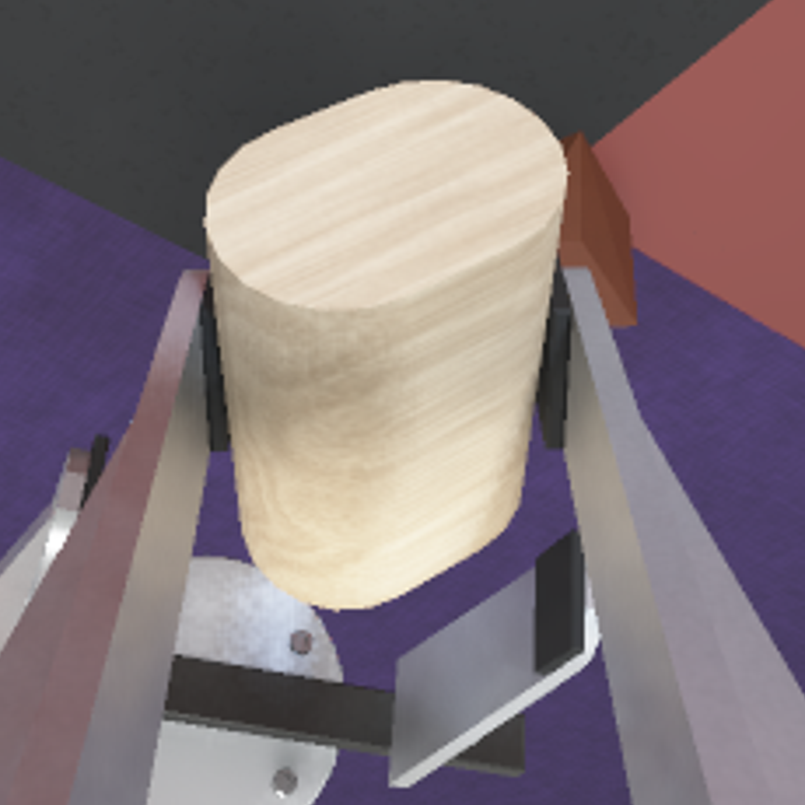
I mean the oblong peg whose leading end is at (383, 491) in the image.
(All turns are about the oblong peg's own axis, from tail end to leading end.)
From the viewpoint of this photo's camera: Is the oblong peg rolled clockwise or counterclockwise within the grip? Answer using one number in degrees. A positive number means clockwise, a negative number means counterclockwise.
-32
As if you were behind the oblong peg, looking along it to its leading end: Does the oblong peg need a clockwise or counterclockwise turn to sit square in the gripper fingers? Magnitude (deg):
Clockwise, 32 deg
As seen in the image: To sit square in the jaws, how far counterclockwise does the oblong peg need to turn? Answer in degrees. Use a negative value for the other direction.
-32
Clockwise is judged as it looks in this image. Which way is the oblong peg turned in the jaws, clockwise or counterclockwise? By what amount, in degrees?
Counterclockwise, 32 deg
